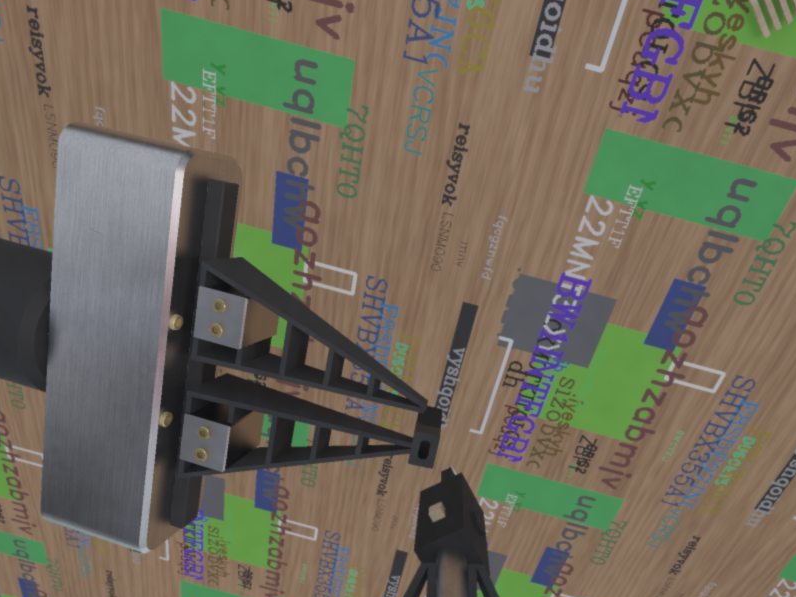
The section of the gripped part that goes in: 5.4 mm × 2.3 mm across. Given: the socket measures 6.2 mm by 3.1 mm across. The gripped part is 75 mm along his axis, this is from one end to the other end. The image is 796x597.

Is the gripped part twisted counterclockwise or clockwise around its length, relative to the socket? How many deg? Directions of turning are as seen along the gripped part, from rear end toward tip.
counterclockwise, 39 degrees
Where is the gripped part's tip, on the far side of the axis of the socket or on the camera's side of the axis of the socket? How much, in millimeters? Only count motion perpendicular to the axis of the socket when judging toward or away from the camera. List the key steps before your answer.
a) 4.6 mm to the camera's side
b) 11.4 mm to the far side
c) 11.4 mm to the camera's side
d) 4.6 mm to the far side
Tip at (452, 473), socket at (423, 450)
Gap along the axis ≈ 4.3 mm
Pushed straight in, it lands at (452, 466)
Its miss has a component of 14.0 px away from the camera
Scale that way ≈ 3.03 px/mm
Offset = 14.0 / 3.03 = 4.6 mm
Answer: d
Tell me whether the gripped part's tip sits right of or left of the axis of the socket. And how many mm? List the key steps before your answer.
Tip at (452, 473), socket at (423, 450)
Gap along the axis ≈ 4.3 mm
Pushed straight in, it lands at (452, 466)
Its miss has a component of 29.9 px right
Scale that way ≈ 3.3 px/mm
Offset = 29.9 / 3.3 = 9.1 mm
Answer: right, 9.1 mm
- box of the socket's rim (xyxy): [417, 440, 430, 459]
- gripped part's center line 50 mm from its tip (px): (452, 583)
